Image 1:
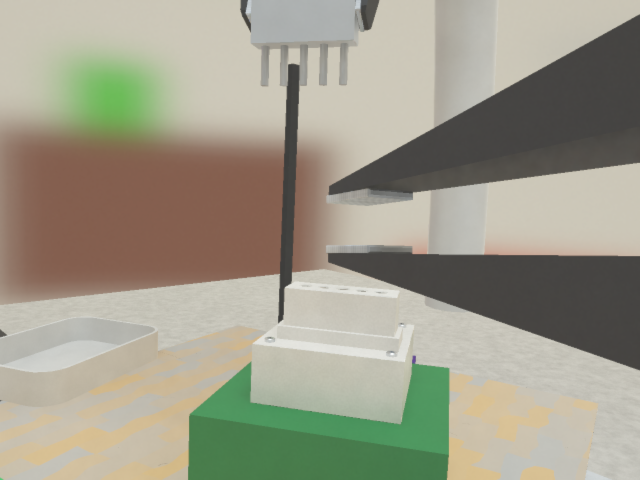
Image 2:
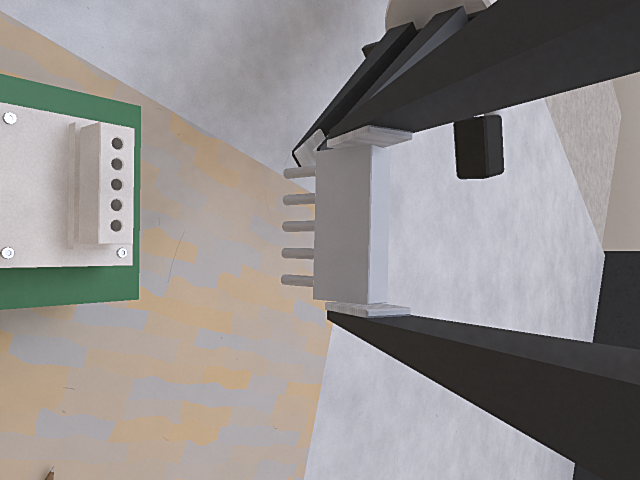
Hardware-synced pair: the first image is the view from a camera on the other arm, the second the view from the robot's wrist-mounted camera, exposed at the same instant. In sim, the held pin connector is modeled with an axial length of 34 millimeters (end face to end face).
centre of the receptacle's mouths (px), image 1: [342, 288]
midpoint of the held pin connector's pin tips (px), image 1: [303, 85]
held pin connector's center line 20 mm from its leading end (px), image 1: [304, 32]
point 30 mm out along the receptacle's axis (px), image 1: [346, 217]
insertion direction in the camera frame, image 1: [-0.04, 0.99, 0.10]
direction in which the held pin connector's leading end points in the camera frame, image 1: [-0.03, 0.99, 0.10]
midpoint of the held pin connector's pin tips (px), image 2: [285, 226]
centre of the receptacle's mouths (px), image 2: [117, 184]
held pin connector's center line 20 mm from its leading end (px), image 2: [337, 225]
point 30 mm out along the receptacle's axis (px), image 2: [160, 178]
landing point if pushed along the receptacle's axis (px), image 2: [140, 231]
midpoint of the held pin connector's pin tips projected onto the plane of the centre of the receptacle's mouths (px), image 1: [294, 289]
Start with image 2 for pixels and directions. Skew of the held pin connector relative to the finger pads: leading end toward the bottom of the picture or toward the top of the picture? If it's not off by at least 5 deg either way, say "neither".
neither
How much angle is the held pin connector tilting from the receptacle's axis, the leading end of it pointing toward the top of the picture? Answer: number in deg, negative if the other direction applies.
0.7
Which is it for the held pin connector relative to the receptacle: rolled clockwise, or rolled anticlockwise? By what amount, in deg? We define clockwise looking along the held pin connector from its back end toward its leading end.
0.6 deg clockwise
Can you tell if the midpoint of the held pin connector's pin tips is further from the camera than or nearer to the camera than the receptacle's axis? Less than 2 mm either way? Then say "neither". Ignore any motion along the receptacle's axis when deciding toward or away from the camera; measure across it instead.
further
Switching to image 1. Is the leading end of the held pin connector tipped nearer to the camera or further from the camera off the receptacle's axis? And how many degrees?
0.1 deg nearer
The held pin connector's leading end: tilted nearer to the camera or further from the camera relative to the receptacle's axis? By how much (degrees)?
0.1 deg nearer
